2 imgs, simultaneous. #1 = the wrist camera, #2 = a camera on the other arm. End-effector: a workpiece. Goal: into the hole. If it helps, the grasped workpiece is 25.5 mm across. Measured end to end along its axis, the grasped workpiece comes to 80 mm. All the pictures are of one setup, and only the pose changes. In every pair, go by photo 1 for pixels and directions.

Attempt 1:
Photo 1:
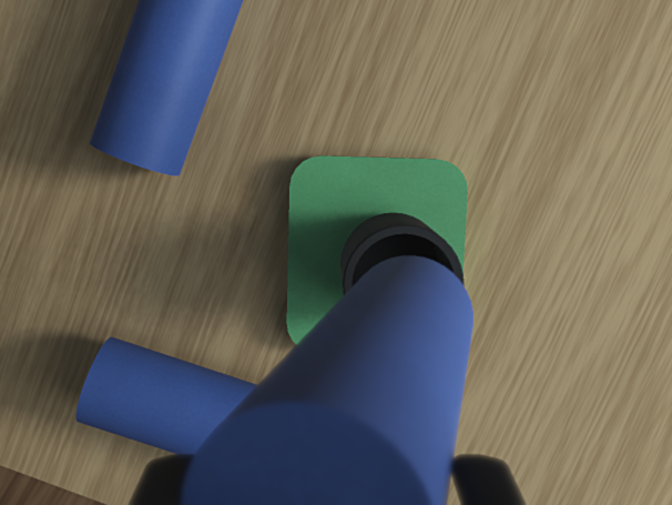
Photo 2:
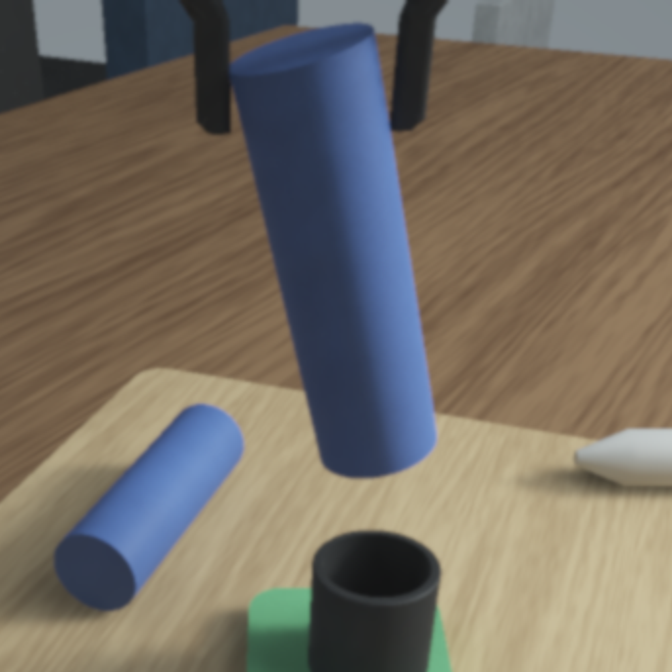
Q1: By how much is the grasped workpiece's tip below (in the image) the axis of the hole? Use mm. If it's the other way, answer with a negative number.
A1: 0.2

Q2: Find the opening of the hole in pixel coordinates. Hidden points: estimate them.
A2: [403, 284]

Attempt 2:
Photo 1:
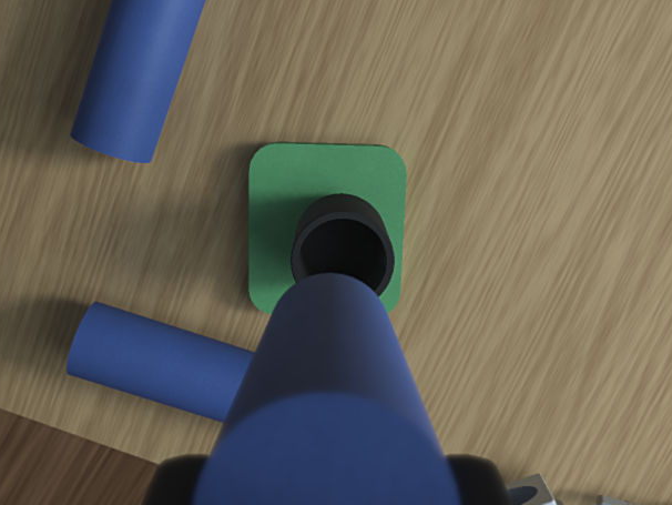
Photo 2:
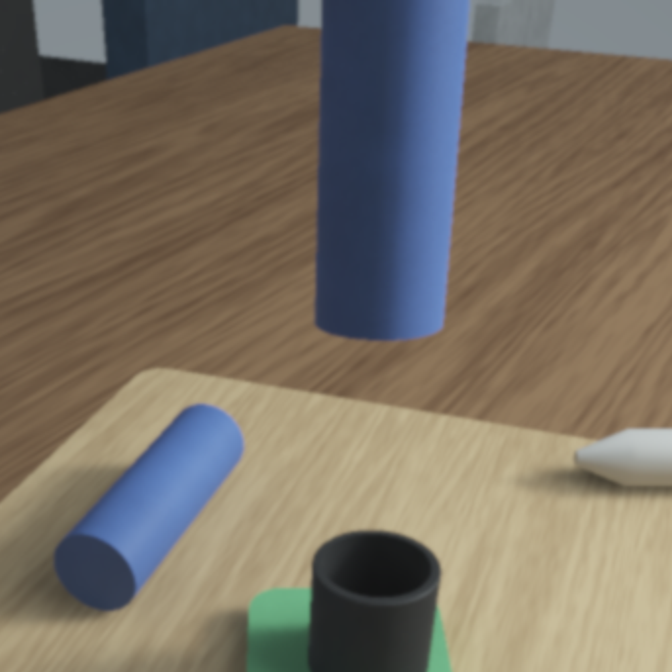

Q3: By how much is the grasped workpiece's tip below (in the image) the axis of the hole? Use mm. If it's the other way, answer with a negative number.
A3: -0.3

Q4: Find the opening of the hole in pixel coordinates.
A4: [342, 261]

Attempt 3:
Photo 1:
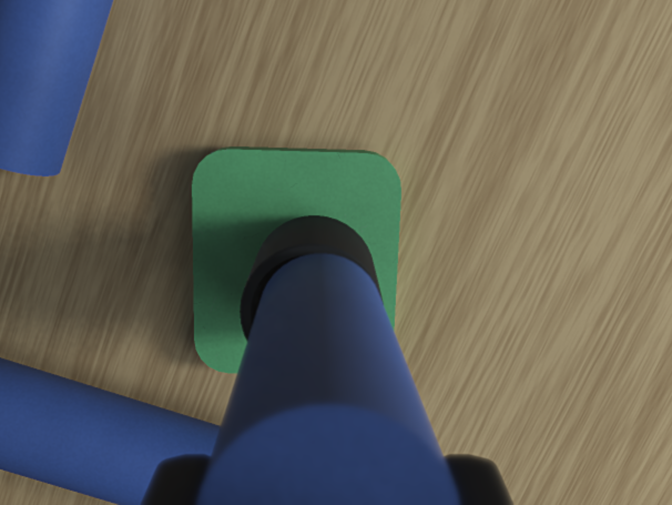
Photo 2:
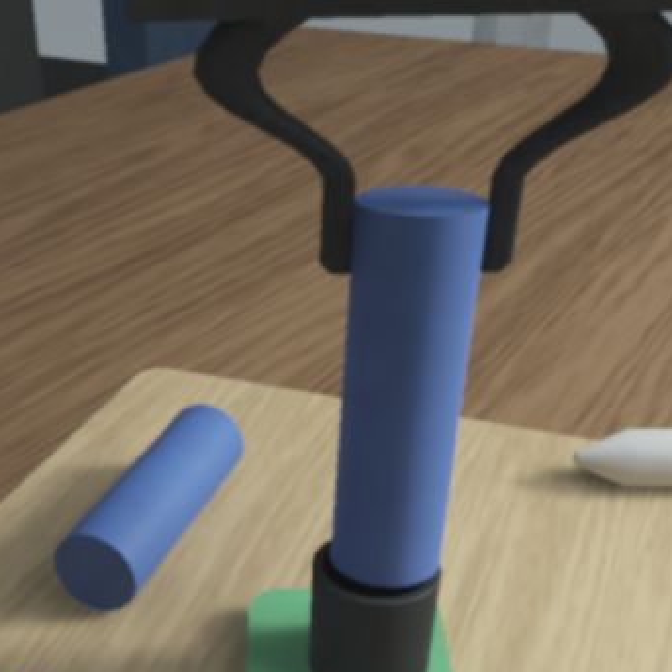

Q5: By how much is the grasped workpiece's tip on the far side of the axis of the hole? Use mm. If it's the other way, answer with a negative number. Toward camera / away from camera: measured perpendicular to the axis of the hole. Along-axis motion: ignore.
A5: -0.7

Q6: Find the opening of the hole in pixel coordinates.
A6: [311, 314]

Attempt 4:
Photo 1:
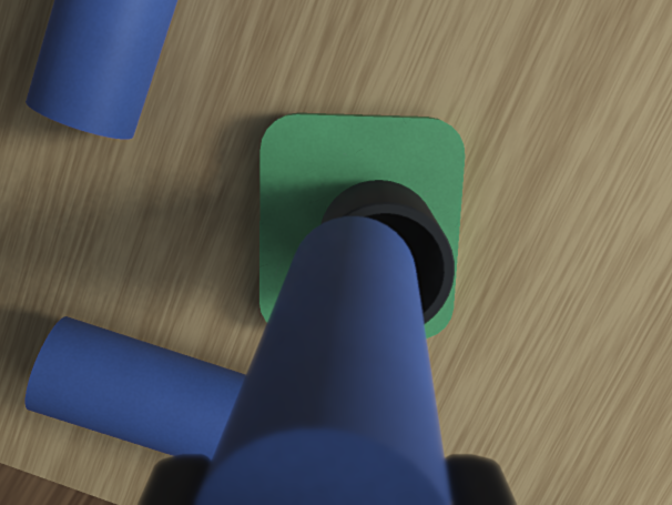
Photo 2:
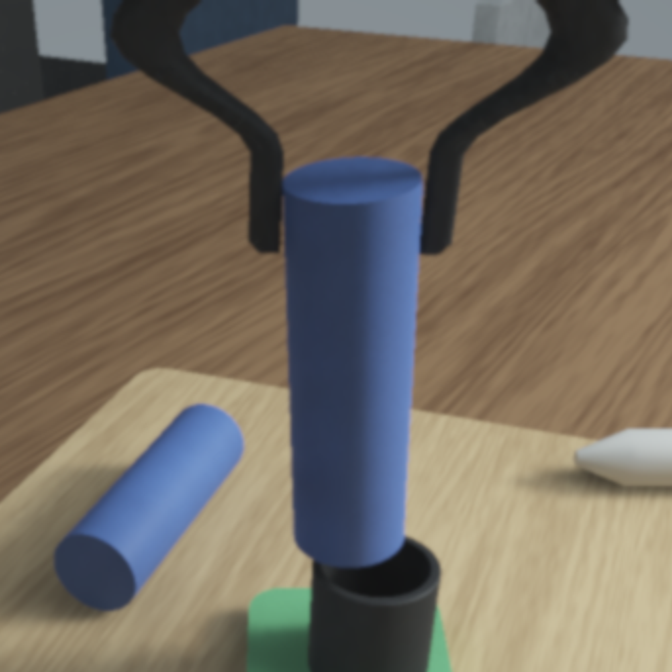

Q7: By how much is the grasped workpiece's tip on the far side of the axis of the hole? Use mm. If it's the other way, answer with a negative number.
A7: -2.1

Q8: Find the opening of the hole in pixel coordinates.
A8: [384, 271]
